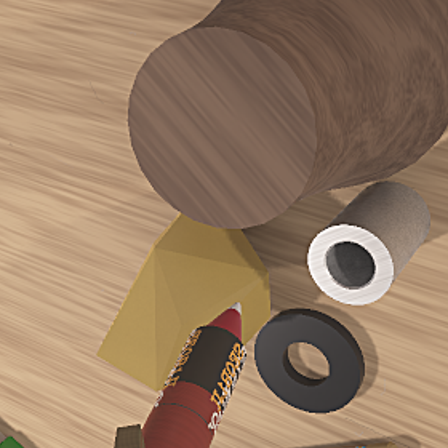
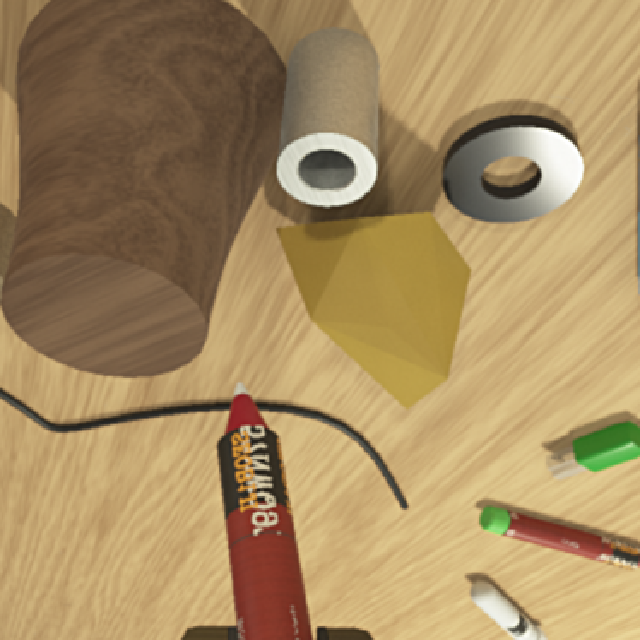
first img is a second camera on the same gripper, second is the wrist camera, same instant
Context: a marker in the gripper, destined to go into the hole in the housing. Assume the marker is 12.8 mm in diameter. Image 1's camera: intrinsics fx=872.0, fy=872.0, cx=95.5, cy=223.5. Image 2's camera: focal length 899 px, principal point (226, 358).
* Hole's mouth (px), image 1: (349, 265)
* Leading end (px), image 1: (237, 304)
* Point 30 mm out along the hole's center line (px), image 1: (310, 310)
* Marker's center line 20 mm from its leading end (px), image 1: (210, 362)
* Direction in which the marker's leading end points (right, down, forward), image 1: [0.40, -0.54, 0.74]
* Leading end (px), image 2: (239, 384)
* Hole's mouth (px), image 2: (326, 171)
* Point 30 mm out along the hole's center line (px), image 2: (319, 267)
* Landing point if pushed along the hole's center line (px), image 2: (264, 179)
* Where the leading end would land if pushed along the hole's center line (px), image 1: (329, 214)
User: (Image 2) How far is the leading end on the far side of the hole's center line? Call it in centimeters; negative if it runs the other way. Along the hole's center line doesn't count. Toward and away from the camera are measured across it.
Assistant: 0.5
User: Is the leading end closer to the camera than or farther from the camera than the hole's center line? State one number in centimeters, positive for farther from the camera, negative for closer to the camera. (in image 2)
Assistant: 0.5
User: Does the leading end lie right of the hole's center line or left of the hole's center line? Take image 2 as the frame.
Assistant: Left
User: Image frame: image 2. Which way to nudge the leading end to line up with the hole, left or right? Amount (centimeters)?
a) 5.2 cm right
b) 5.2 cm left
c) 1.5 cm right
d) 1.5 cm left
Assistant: c
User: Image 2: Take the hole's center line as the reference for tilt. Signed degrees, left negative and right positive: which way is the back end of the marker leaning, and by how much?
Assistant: +12°
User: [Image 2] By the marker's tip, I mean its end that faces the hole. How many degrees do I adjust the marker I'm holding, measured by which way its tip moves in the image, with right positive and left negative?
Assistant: 12°
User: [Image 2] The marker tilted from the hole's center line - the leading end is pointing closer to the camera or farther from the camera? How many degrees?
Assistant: 7° farther
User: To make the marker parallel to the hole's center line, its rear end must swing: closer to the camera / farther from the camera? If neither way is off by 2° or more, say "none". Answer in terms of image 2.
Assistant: Farther
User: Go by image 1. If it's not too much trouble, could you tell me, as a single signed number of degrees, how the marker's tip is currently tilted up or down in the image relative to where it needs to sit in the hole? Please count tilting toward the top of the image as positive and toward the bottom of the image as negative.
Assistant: +10°
